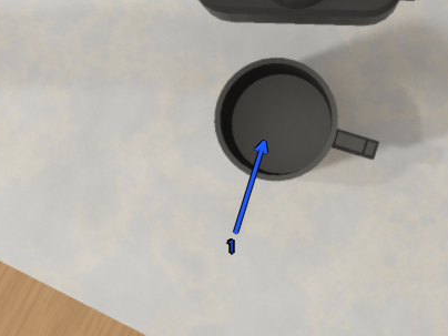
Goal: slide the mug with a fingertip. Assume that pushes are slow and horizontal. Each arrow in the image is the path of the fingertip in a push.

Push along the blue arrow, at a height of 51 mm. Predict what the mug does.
It slides, and turns clockwise by about 10° (seen from above).

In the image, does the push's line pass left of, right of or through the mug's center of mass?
Left of it

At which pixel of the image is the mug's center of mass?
(288, 124)

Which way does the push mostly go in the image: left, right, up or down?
up

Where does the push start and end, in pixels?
From (235, 231) to (263, 142)
